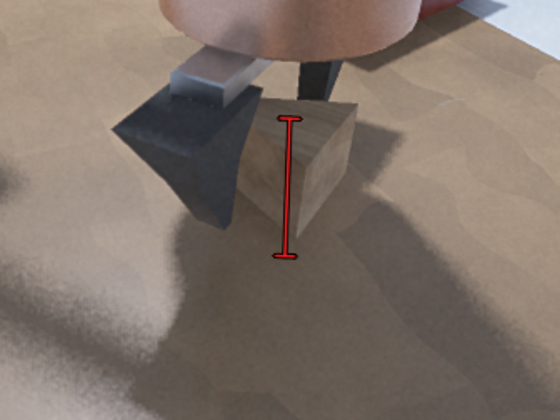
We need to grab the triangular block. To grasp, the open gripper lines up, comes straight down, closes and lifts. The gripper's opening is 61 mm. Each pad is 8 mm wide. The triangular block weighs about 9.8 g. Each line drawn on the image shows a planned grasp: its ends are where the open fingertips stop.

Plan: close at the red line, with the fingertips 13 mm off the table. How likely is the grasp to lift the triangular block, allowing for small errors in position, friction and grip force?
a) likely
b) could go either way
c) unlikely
a
